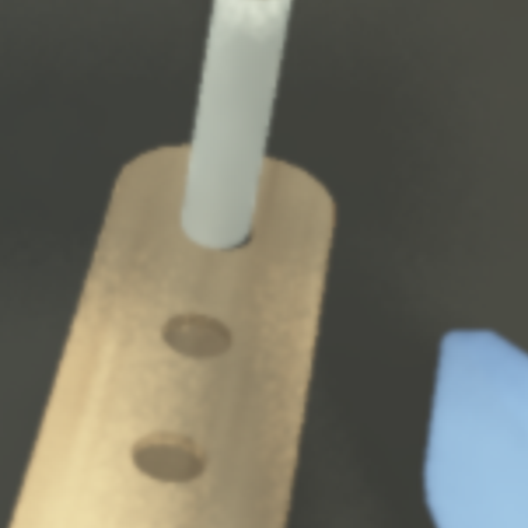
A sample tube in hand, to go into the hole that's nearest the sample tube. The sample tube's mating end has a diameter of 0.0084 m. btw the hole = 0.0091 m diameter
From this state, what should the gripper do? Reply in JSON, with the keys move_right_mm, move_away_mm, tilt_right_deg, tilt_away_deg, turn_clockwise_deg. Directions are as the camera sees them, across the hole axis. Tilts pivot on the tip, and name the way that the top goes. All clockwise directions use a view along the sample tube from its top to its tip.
{"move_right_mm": 0.0, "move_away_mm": 0.3, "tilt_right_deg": 0, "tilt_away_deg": 0, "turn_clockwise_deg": 0}
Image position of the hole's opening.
(197, 335)
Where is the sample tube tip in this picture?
(214, 229)
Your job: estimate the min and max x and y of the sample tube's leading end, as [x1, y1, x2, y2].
[183, 211, 245, 248]
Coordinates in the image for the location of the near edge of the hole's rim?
(193, 357)
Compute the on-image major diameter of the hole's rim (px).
72 px
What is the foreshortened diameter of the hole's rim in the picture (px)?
44 px
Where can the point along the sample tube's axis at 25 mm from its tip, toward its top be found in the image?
(243, 53)
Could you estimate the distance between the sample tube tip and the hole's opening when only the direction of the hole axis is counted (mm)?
16.9 mm
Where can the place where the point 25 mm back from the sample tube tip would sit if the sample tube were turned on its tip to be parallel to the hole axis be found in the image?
(243, 53)
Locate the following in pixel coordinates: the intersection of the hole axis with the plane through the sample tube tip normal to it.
(215, 228)
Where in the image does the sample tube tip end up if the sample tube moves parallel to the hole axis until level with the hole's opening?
(196, 337)
